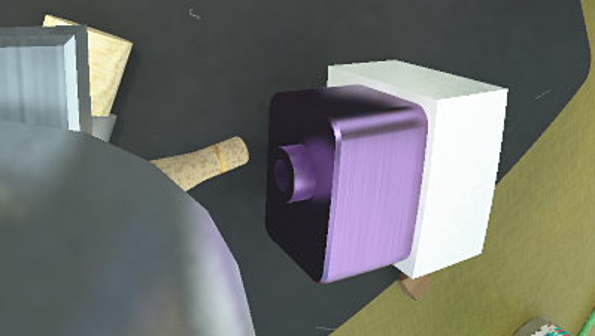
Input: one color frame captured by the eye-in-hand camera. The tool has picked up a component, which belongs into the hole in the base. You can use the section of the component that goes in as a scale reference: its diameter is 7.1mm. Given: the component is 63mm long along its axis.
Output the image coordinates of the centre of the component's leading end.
(241, 149)
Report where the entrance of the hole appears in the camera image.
(281, 175)
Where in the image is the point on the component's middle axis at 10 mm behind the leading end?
(205, 163)
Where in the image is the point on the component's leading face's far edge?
(235, 151)
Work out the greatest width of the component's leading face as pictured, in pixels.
29 px
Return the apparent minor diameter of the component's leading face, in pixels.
12 px
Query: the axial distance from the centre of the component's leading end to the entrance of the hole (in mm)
11.6 mm
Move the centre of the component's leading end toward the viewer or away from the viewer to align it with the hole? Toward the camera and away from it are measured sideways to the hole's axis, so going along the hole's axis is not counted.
Away
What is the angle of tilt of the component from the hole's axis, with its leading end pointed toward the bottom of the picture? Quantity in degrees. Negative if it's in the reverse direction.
-13
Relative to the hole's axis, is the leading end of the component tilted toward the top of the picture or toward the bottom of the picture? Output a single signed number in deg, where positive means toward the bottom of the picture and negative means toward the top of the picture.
-13
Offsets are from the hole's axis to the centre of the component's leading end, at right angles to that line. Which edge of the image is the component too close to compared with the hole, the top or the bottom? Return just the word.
top
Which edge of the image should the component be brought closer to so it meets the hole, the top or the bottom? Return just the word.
bottom
